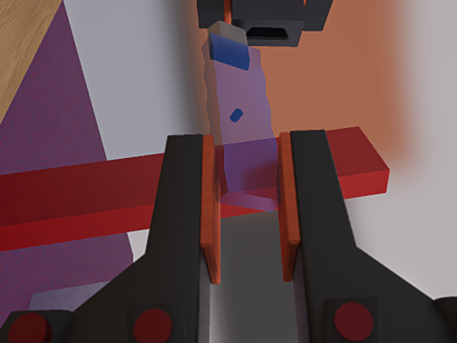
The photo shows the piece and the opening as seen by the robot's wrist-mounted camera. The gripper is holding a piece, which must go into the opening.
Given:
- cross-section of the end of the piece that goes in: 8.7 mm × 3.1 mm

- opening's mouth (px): [266, 33]
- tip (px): [228, 30]
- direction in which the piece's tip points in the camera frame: [-0.10, -0.84, 0.53]
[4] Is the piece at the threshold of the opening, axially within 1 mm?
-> yes
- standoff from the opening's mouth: 0.09 cm
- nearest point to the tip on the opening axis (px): [266, 37]
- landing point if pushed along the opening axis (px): [228, 26]
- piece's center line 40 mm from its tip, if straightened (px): [229, 219]
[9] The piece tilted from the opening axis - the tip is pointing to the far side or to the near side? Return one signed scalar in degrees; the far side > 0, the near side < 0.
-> +13
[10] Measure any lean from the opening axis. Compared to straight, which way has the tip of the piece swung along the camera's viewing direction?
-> Away from the camera
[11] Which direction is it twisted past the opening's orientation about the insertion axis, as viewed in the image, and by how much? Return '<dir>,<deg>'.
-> clockwise,26
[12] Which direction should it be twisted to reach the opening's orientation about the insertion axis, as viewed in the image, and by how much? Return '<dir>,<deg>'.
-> counterclockwise,26
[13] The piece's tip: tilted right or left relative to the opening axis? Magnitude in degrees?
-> left, 5°
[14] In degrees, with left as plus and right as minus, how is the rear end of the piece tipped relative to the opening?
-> -5°
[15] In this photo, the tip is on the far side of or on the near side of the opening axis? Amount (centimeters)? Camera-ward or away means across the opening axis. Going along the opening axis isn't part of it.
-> near side, 0.28 cm
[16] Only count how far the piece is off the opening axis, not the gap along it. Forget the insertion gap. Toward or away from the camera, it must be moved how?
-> Away from the camera
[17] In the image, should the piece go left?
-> No
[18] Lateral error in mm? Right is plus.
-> -8.0 mm
